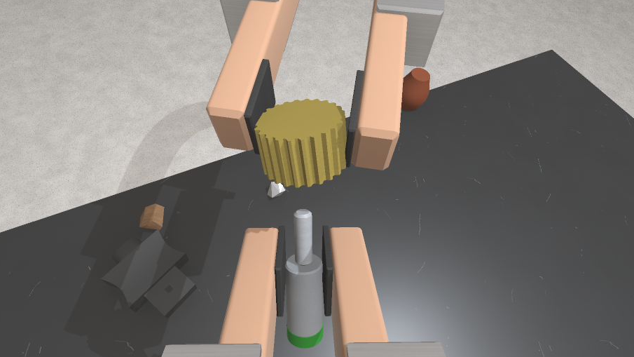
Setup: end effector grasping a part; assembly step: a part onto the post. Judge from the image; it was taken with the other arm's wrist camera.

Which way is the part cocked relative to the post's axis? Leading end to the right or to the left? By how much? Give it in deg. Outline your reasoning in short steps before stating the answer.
Leading end at [305, 161]
10 mm back along its center line: [301, 134]
If it were straight, that would be at [304, 131]
The difference has a component of 3.5 px to the left
At about 3.23 px/mm, that's 3.5 / 3.23 = 1.1 mm
Its rear end leans asin(1.1 / 10) = 6° that way, so its leading end points to the right
=> 6° right
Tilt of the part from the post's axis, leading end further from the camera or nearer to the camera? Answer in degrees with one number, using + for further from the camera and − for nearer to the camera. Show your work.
If it were straight, the part would be seen about 72° from end-on
It's seen about 57° from end-on
Its rear end leans 72 - 57 = 15° nearer to the camera, so its leading end points further from the camera
=> 15
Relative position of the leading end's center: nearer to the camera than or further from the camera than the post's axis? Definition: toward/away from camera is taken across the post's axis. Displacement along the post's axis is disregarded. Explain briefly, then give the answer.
Leading end at [305, 161], post at [302, 211]
Gap along the axis ≈ 19.5 mm
Pushed straight on, it lands at [306, 216]
Its miss has a component of 5.0 px nearer to the camera
Scale that way ≈ 1.3 px/mm
Offset = 5.0 / 1.3 = 3.8 mm
=> nearer
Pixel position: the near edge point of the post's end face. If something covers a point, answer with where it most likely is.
[302, 214]
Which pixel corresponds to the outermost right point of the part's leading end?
[344, 157]
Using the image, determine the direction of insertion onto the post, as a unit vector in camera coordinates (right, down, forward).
[0.01, 0.95, 0.32]
